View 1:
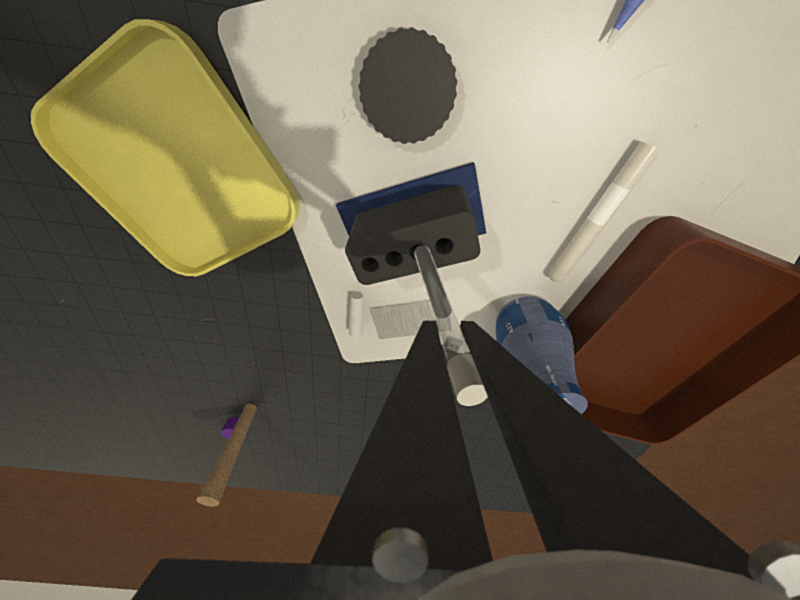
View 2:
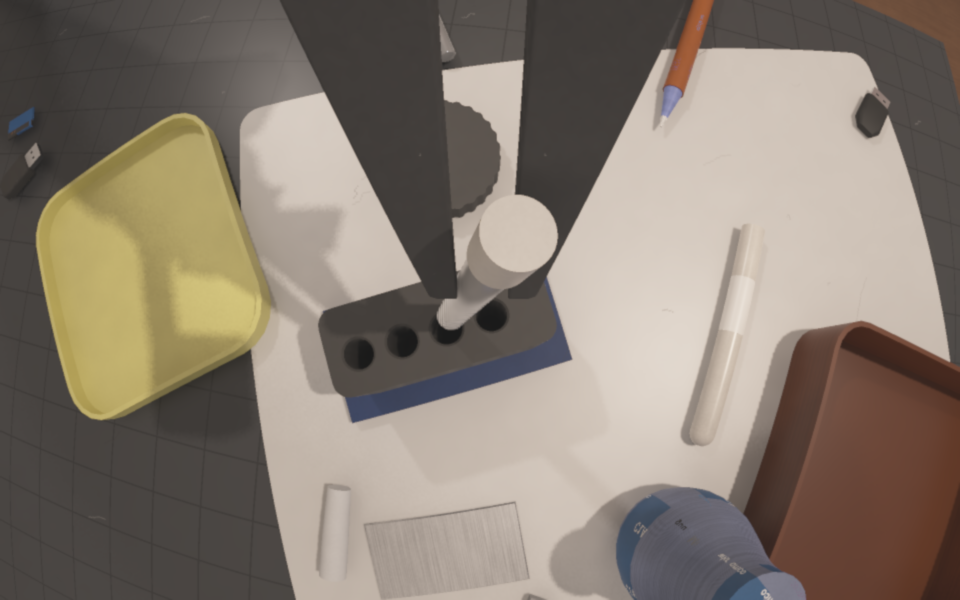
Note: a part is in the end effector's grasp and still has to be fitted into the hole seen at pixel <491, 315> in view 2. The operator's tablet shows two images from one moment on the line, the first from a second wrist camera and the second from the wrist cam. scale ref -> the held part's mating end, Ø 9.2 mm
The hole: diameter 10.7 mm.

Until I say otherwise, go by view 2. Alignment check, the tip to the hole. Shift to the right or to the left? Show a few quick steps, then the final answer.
Tip at (451, 315), hole at (491, 315)
Gap along the axis ≈ 5.5 mm
Pushed straight in, it lands at (451, 317)
Its miss has a component of 39.5 px to the left
Scale that way ≈ 2.98 px/mm
Offset = 39.5 / 2.98 = 13.3 mm
=> Right

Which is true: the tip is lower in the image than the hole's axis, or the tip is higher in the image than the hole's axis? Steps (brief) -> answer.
Tip at (451, 315), hole at (491, 315)
Gap along the axis ≈ 5.5 mm
Pushed straight in, it lands at (451, 317)
Its miss has a component of 2.3 px toward the bottom of the picture
Scale that way ≈ 2.96 px/mm
Offset = 2.3 / 2.96 = 0.8 mm
=> Lower

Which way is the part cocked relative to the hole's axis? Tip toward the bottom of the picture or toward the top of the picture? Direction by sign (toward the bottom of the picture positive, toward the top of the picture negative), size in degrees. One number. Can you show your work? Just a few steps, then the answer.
Tip at (451, 315)
50 mm back along its center line: (470, 292)
If it were straight, that would be at (438, 292)
The difference has a component of 0.5 px toward the top of the picture
At about 4.24 px/mm, that's 0.5 / 4.24 = 0.1 mm
Its rear end leans asin(0.1 / 50) = 0° that way
=> 0

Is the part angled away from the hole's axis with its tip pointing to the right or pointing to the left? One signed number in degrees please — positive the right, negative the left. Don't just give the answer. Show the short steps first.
Tip at (451, 315)
50 mm back along its center line: (470, 292)
If it were straight, that would be at (438, 292)
The difference has a component of 31.8 px to the right
At about 4.28 px/mm, that's 31.8 / 4.28 = 7.4 mm
Its rear end leans asin(7.4 / 50) = 9° that way, so its tip points to the left
=> -9

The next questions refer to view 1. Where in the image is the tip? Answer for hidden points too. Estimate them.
(421, 252)

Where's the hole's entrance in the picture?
(444, 246)

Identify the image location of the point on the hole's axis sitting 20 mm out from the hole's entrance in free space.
(446, 263)

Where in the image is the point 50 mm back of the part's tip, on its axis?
(439, 302)

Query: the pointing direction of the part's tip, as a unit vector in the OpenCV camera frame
[-0.12, -0.59, 0.80]

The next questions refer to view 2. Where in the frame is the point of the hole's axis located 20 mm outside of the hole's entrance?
(492, 307)

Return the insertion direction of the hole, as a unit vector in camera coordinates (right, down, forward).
[0.00, 0.15, 0.99]

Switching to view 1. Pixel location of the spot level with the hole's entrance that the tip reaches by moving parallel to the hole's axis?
(421, 247)
